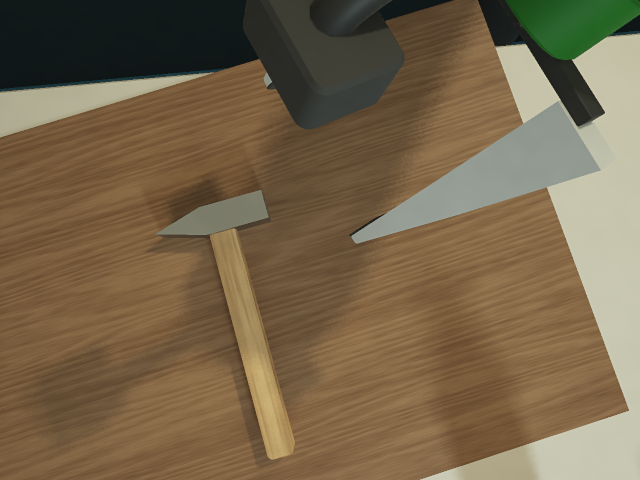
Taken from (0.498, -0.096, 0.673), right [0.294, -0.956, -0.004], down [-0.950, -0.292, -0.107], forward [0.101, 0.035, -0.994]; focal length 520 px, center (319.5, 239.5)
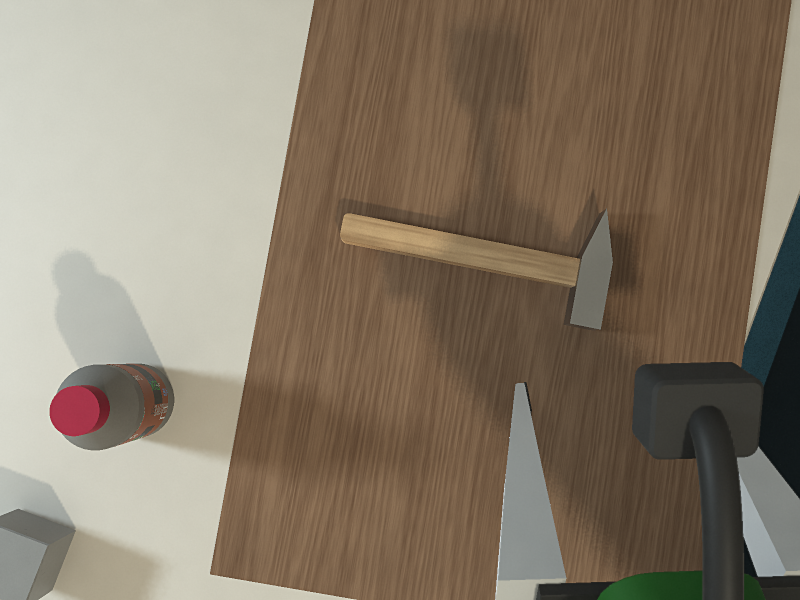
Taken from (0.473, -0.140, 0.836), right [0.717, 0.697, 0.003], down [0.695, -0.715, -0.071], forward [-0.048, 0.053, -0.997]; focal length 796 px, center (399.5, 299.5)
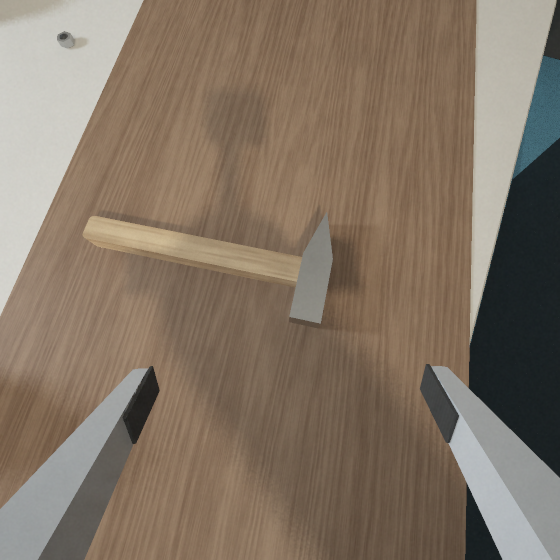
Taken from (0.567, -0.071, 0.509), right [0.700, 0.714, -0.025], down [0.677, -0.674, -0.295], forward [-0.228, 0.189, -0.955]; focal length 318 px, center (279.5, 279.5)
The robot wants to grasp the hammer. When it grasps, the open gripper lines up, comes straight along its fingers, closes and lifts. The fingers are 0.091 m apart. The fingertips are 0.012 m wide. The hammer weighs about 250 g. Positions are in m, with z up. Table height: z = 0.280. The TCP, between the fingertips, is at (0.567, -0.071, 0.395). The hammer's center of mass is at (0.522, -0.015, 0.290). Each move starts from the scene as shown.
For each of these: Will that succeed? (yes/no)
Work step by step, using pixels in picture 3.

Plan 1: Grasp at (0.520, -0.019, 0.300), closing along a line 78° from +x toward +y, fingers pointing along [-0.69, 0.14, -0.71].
Open fingertips: (237, 307) and (347, 239)
Their height above the table: 0.020 m
Way in: clear.
The fingers overlap it by 0.007 m from their tips.
They meet a corner or a slope.
That's too steep for friction to hold.
Answer: no

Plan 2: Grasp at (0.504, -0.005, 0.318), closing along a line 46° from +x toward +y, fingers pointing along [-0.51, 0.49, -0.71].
Open fingertips: (222, 234) and (361, 232)
Their height above the table: 0.038 m
Way in: clear.
Between the pads: nothing. They close 0.019 m short of it.
Answer: no

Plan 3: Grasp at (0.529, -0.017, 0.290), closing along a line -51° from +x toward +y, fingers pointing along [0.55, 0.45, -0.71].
Open fingertips: (297, 348) and (309, 227)
Their height above the table: 0.010 m
Way in: clear.
The fingers overlap it by 0.014 m from their tips.
Width at the pads: 0.058 m
Once gripped, the pads press on it about 15° from head-on.
Weight: about 250 g
Center of mass: (298, 274)
The pads can hold that.
Answer: yes

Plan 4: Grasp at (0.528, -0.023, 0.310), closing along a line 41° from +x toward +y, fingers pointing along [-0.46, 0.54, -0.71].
Open fingertips: (229, 274) and (368, 285)
Their height above the table: 0.030 m
Way in: clear.
Between the pads: nothing. They close 0.007 m to the side of it.
Answer: no

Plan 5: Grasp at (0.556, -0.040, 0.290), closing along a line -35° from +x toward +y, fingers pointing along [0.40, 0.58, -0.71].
Open fingertips: (296, 271) and (322, 402)
Their height above the table: 0.010 m
Way in: a finger hits the hammer at (277, 271).
Answer: no
